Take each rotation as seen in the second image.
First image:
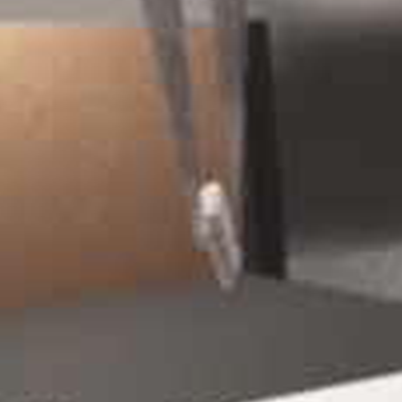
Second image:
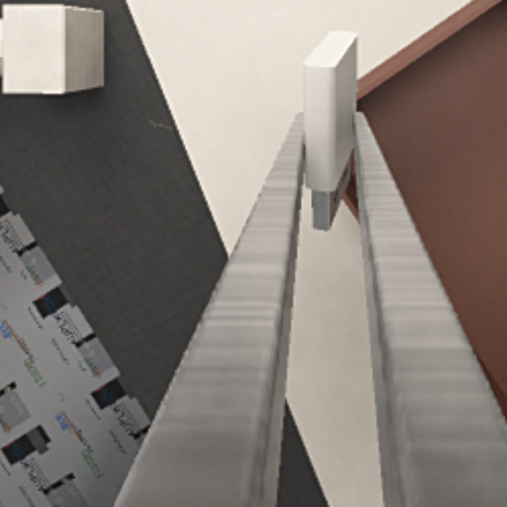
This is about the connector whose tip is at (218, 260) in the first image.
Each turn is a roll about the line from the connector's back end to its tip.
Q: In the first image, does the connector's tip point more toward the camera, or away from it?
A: Toward

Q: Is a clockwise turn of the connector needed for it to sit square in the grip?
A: No

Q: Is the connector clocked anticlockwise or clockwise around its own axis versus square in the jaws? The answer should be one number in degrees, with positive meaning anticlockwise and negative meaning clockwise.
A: -14
